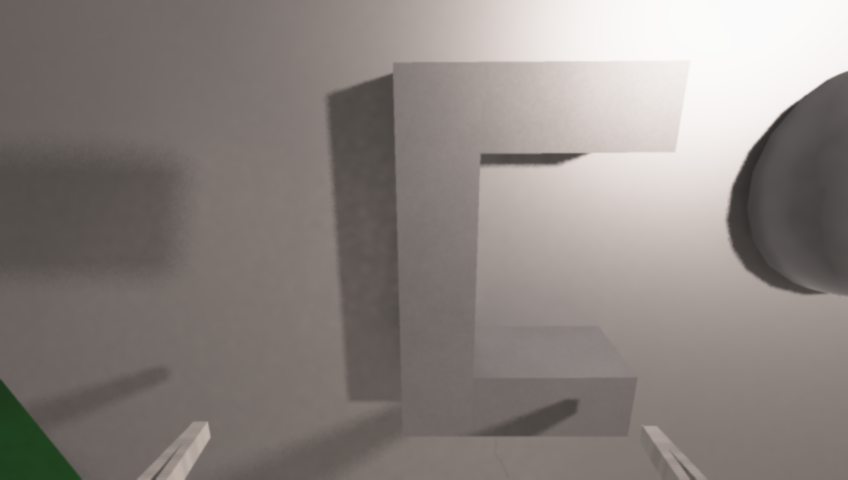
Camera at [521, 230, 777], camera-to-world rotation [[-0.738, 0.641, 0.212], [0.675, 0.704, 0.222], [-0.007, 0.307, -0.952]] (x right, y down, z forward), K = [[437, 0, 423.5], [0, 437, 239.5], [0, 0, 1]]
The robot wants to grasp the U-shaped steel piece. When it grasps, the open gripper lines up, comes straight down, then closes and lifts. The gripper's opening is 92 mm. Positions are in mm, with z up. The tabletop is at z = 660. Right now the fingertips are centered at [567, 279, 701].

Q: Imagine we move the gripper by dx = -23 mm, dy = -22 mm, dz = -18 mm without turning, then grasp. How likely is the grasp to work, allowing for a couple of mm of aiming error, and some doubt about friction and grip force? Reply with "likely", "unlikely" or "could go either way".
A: could go either way
